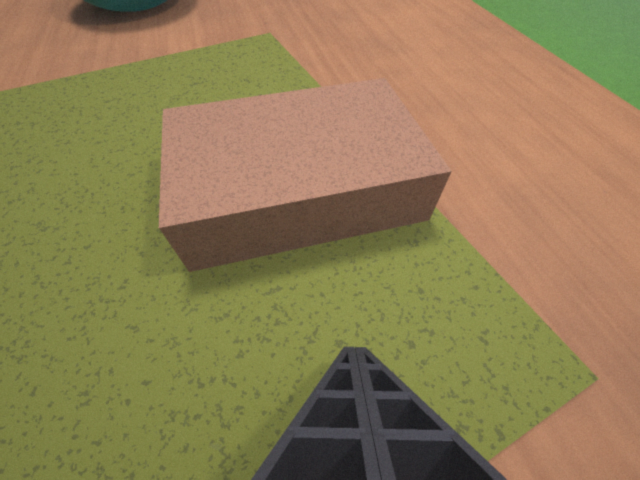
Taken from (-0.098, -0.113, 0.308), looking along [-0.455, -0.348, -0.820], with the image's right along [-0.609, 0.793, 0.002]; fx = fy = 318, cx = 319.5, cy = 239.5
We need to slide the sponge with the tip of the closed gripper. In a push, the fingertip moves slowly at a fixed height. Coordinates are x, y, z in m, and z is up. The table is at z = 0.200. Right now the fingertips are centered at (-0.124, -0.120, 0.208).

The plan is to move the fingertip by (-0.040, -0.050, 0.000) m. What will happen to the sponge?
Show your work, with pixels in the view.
The push goes from (353, 362) to (306, 207).
In the view, it goes mostly up.
The center of mass is at (297, 165). Projected to the push's height, it's at (297, 176).
The push's line passes through the center of mass.
Pushing up, through the center of mass, slides it with almost no turn.
Answer: It slides along with almost no turn.

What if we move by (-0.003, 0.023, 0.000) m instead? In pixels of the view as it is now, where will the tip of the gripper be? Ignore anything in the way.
(428, 406)
